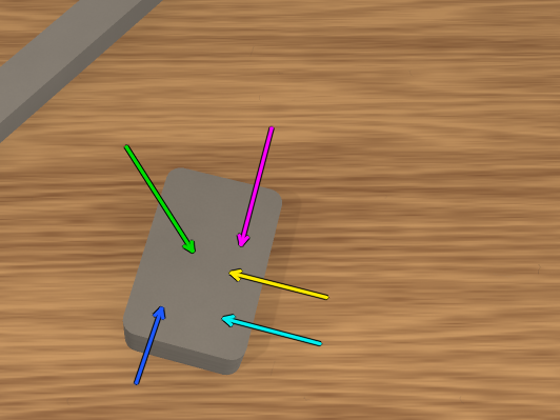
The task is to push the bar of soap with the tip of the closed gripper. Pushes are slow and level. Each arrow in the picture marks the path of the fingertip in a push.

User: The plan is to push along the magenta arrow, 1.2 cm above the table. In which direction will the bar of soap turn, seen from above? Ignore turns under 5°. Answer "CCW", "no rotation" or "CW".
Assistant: CW
